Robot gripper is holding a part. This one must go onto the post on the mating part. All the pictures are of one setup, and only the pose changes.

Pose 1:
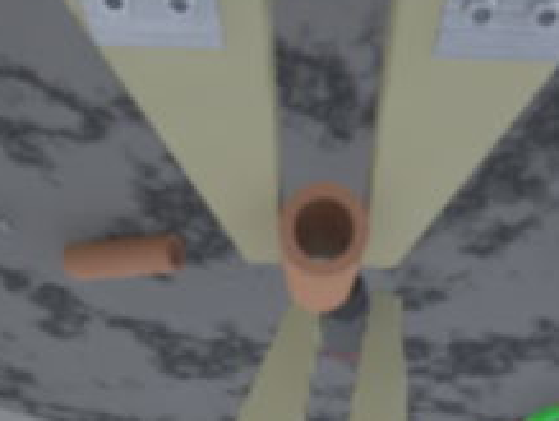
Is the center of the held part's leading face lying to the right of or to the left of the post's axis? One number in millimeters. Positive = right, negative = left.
-6.7
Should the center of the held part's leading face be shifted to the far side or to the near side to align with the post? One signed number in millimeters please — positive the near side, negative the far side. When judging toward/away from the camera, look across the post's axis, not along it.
0.5
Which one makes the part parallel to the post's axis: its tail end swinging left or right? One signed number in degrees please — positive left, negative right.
2
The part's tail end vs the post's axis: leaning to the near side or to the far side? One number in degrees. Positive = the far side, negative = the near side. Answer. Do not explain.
-13
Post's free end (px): (345, 282)
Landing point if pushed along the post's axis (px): (319, 282)

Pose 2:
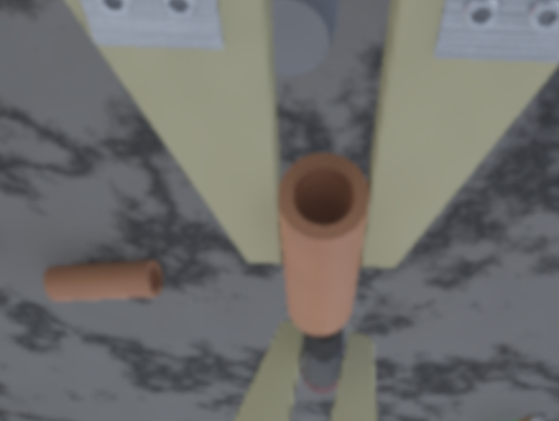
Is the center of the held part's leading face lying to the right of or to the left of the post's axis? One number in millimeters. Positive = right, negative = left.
-1.6
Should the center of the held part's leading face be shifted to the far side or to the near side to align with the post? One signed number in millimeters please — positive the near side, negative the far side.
-0.3
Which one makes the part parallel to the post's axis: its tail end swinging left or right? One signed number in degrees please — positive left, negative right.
0
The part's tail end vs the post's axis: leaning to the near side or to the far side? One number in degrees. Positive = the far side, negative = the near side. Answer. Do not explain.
0
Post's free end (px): (324, 328)
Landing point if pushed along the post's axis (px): (319, 329)

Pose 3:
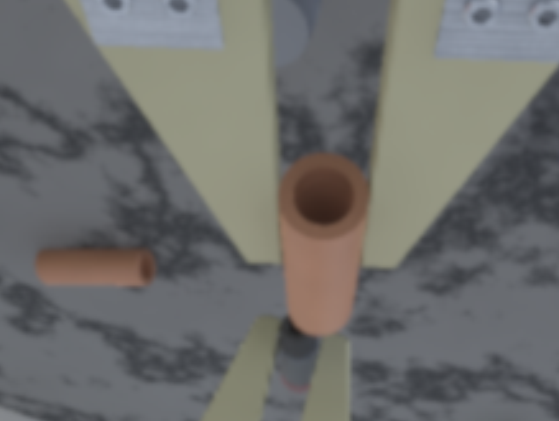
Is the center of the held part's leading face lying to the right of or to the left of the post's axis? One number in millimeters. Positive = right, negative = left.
6.1
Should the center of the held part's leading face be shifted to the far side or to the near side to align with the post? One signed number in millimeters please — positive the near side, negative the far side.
-0.1
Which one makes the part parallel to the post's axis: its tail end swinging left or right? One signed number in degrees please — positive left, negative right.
0
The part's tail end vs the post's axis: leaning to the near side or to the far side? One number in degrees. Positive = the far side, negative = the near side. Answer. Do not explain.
0
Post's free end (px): (297, 326)
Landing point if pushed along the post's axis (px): (319, 326)

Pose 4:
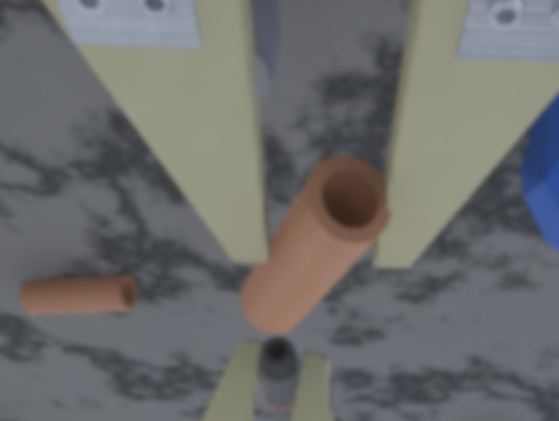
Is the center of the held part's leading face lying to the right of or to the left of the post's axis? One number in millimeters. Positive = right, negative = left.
0.7
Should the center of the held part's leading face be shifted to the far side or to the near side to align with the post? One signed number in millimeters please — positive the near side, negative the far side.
4.4
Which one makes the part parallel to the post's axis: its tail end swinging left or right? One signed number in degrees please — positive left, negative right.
18
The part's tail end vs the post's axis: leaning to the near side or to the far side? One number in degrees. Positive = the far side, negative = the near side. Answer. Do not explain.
-3
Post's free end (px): (277, 350)
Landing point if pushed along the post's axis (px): (277, 335)
